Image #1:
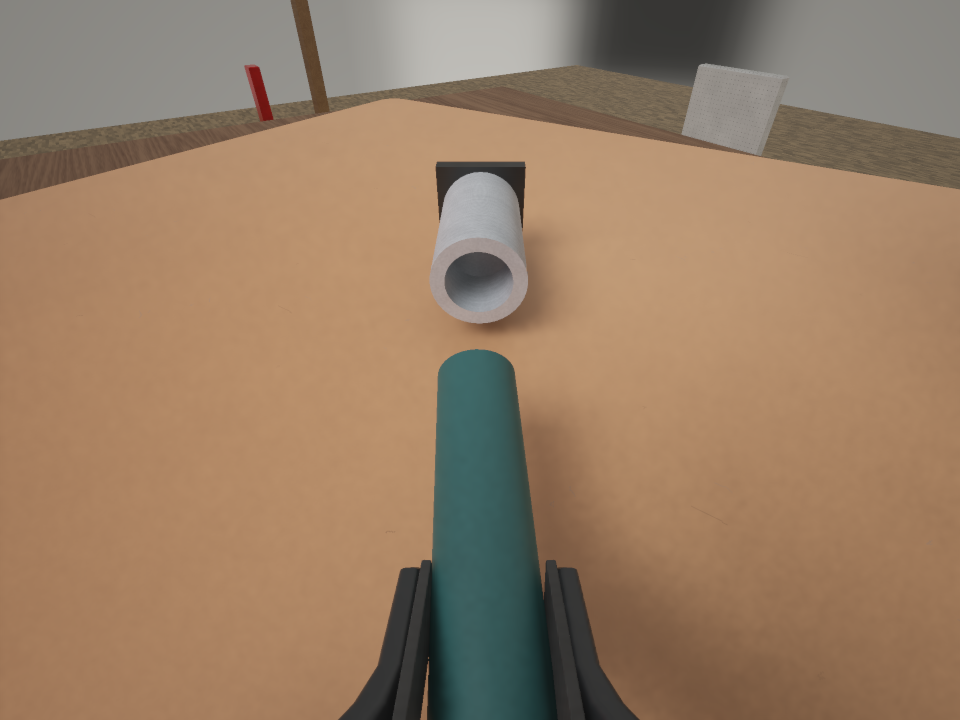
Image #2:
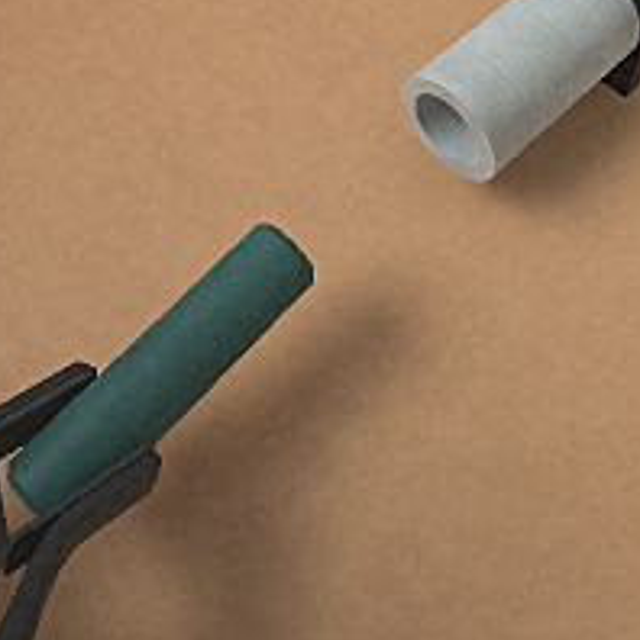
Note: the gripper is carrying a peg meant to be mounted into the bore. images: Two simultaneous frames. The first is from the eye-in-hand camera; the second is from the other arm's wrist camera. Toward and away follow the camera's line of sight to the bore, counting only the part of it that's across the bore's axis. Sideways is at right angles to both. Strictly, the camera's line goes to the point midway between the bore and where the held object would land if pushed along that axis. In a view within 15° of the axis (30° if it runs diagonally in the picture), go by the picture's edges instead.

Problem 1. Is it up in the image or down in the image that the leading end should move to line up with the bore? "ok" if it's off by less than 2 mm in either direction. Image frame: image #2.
Down
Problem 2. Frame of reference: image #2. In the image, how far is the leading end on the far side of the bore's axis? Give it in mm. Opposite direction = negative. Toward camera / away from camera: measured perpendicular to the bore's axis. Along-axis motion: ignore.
-7
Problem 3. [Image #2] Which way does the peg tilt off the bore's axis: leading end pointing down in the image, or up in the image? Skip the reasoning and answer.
Up
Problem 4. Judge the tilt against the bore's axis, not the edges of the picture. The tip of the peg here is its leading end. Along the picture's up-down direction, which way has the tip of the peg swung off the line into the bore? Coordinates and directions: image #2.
Upward
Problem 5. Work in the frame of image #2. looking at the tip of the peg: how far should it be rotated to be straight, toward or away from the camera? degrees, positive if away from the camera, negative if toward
+3°
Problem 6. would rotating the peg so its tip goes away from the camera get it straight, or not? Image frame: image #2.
yes
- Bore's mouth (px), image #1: (478,283)
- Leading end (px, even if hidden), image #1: (476,371)
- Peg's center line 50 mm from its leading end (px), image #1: (486,593)
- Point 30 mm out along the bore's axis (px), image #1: (477,338)
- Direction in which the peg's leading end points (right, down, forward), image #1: [-0.05, -0.71, 0.70]
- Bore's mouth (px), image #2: (446,130)
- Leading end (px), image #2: (290,248)
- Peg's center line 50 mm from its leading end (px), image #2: (114,422)
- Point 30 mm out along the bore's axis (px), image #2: (361,202)
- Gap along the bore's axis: 52 mm
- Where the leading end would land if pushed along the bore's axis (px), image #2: (449,115)
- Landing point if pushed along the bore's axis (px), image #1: (479,264)
